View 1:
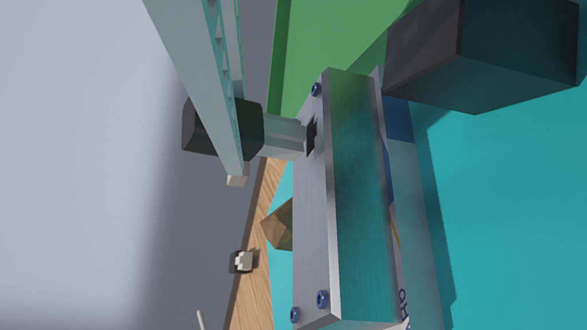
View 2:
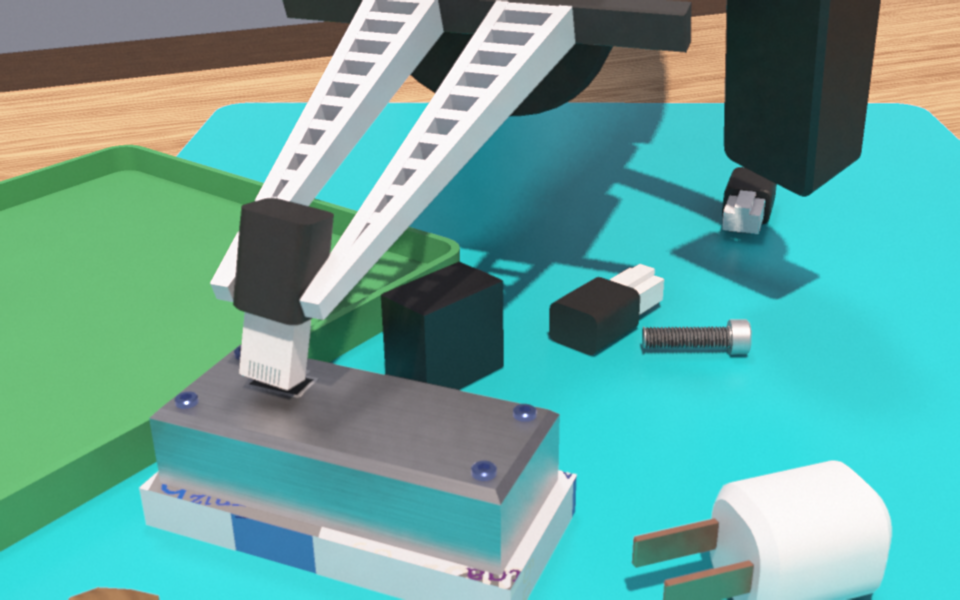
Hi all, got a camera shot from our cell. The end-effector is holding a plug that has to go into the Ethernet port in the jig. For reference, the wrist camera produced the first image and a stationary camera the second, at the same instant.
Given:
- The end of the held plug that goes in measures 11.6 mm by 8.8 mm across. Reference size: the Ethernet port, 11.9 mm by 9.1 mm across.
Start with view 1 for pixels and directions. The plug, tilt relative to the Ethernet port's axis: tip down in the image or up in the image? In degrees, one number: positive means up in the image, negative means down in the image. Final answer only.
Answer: -1.1
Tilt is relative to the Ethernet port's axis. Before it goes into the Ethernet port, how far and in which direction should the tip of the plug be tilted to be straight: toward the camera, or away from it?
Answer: 11.8° toward the camera
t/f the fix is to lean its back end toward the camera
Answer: false
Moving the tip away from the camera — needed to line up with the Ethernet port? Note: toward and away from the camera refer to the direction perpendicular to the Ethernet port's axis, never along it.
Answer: no
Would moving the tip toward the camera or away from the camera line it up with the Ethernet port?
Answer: toward
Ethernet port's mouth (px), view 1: (310, 136)
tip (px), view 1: (297, 141)
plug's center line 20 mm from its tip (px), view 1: (240, 129)
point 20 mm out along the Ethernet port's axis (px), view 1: (248, 125)
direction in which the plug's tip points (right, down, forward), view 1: [0.87, 0.15, 0.47]
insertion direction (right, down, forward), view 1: [0.95, 0.15, 0.28]
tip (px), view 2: (272, 377)
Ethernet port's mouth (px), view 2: (281, 382)
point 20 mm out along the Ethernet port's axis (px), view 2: (272, 296)
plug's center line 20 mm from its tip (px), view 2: (280, 286)
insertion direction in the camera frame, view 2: [0.01, 0.89, 0.45]
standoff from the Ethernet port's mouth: 0.0030 m
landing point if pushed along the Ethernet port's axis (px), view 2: (273, 390)
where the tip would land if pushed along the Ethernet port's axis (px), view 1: (306, 142)
